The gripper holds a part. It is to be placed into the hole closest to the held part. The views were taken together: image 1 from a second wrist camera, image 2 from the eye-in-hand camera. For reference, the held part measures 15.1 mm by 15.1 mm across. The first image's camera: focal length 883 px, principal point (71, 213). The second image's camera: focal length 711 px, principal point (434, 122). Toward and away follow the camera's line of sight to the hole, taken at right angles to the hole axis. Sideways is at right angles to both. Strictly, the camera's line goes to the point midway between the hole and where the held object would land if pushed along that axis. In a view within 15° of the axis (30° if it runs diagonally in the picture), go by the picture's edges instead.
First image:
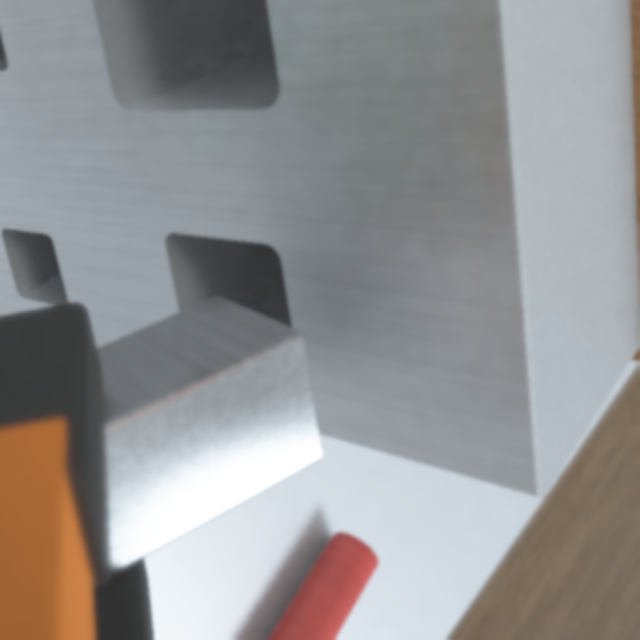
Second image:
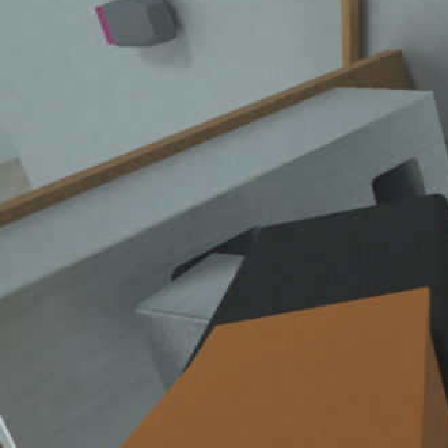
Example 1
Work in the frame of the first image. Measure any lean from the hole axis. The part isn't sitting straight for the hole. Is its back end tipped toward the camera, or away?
Away
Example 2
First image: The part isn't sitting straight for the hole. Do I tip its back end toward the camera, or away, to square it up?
Toward
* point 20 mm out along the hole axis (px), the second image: (303, 326)
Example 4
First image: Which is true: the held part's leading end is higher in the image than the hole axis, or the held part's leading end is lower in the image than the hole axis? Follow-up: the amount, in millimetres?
lower, 8.9 mm
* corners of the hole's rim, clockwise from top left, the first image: (162, 231), (278, 245), (300, 378), (187, 350)
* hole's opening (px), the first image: (229, 302)
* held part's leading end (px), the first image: (269, 371)
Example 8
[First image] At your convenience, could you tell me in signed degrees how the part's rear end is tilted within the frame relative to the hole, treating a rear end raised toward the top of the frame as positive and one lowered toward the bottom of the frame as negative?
+12°
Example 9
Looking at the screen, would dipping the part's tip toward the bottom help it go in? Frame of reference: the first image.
No
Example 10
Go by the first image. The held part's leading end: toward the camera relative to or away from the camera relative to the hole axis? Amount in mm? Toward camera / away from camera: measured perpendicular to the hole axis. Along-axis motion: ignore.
toward, 6.1 mm
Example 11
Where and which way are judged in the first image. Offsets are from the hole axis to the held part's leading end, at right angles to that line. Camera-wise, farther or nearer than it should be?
Nearer
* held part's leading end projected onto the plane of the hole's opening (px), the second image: (168, 309)
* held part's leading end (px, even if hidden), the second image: (191, 323)
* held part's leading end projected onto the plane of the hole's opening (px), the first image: (307, 338)
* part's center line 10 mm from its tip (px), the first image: (195, 408)
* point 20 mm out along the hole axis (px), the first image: (121, 382)
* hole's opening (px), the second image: (235, 292)
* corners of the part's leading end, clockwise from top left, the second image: (135, 310), (211, 256), (239, 335), (169, 396)
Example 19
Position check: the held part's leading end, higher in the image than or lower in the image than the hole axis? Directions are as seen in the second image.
lower
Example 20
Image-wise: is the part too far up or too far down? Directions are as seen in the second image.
Too far down
